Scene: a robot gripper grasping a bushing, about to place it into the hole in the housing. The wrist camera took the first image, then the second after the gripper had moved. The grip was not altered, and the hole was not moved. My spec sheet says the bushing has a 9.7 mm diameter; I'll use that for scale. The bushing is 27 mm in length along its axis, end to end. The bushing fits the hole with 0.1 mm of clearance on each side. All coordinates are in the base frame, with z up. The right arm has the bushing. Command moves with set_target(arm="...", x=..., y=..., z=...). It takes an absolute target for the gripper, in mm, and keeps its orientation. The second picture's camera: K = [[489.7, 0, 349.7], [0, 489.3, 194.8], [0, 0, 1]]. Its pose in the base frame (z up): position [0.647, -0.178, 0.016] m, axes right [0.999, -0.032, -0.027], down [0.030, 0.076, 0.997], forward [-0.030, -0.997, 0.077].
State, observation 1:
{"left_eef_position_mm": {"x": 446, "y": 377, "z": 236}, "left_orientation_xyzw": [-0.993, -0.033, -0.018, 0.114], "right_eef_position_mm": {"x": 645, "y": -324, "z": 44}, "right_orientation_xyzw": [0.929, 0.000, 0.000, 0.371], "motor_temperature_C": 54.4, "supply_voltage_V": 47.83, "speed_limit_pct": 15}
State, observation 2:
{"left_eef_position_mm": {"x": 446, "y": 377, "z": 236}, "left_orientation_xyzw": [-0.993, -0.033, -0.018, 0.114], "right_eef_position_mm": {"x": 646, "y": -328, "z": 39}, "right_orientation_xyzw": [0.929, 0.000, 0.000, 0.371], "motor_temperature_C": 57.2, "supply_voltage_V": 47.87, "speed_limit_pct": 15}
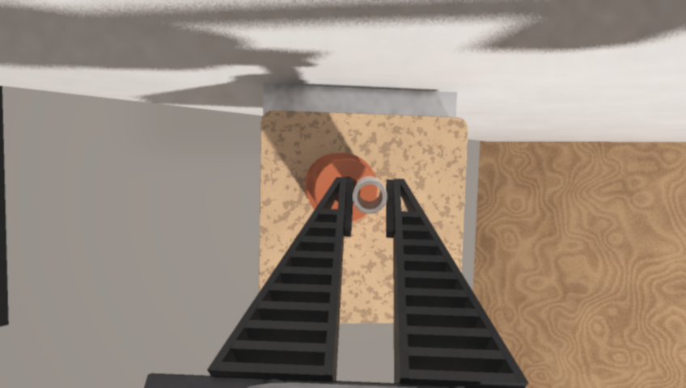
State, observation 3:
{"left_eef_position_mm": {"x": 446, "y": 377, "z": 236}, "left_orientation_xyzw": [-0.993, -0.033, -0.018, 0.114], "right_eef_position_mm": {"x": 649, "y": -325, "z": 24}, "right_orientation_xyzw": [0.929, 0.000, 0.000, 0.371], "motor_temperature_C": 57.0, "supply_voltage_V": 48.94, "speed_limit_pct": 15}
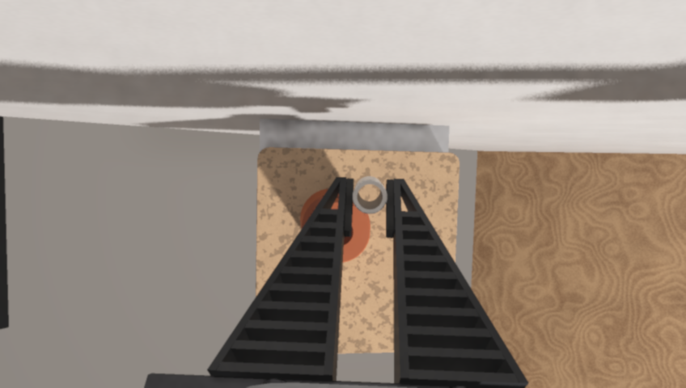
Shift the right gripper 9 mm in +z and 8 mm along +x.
set_target(arm="right", x=657, y=-325, z=33)
